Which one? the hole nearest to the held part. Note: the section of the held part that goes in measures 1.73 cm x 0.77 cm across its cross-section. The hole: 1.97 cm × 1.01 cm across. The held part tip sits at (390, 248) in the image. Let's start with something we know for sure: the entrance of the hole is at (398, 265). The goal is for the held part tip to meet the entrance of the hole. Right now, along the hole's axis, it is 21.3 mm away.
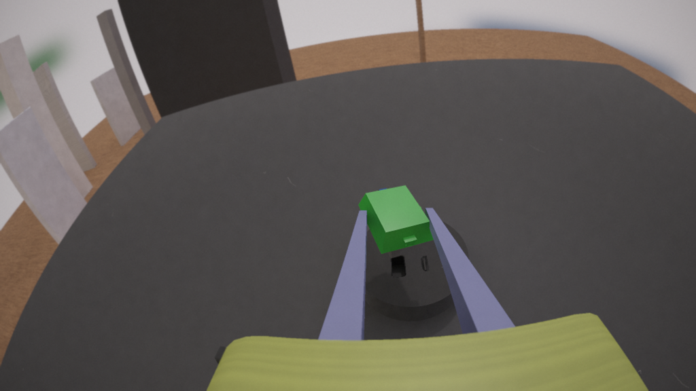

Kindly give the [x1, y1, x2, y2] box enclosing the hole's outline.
[390, 255, 405, 277]

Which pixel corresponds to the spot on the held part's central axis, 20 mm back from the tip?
(393, 229)

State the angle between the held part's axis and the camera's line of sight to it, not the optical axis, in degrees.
40°

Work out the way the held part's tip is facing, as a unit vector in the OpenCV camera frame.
[0.00, 0.76, 0.65]

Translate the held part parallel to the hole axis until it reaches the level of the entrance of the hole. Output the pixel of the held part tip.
(392, 265)

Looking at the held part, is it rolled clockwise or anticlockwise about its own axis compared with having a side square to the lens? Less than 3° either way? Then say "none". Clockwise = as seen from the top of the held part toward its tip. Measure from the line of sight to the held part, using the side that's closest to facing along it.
anticlockwise

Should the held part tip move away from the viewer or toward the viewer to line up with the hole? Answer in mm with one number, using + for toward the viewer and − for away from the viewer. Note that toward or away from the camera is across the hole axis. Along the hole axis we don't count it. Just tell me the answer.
0.5

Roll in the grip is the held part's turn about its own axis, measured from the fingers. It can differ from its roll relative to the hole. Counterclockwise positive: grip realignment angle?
-19°

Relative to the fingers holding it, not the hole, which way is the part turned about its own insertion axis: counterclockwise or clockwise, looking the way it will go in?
Counterclockwise

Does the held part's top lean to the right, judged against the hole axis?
yes

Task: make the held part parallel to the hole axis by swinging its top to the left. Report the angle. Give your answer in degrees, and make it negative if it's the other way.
8

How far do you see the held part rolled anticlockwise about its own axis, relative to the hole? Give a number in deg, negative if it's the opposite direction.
18

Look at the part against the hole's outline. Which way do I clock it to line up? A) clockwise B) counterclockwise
A

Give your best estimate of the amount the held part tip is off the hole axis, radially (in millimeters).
4.4 mm
